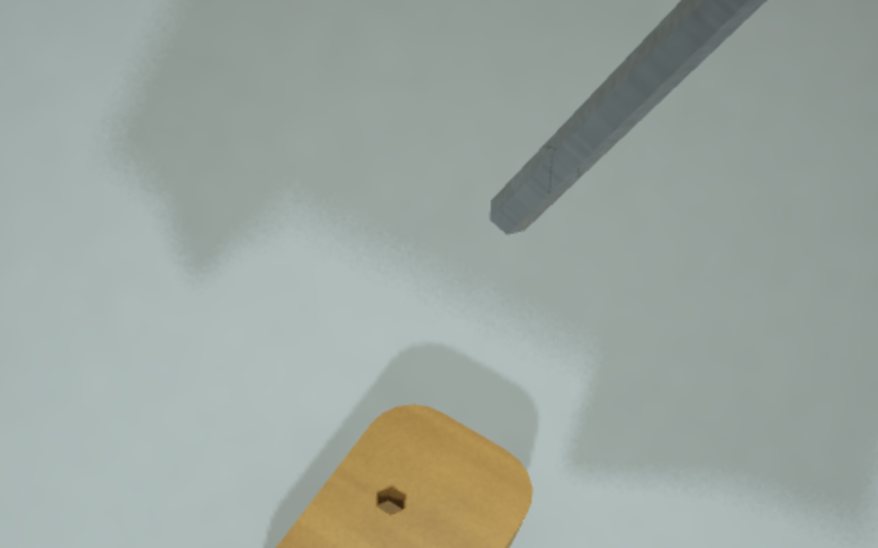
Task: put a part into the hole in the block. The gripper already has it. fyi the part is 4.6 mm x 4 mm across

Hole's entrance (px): (391, 499)
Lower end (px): (506, 217)
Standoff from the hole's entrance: 69.2 mm
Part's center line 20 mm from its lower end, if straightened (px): (551, 62)
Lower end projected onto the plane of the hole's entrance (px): (421, 504)

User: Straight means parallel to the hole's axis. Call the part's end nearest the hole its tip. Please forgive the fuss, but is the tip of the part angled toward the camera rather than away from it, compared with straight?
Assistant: No

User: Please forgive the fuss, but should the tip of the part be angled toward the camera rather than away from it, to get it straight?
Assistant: Yes

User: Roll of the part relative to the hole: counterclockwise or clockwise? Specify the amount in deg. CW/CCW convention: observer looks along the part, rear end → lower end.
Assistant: 0°

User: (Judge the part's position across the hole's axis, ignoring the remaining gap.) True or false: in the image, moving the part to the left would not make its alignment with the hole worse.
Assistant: True

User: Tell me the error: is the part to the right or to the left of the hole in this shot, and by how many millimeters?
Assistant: To the right, 4.9 millimeters
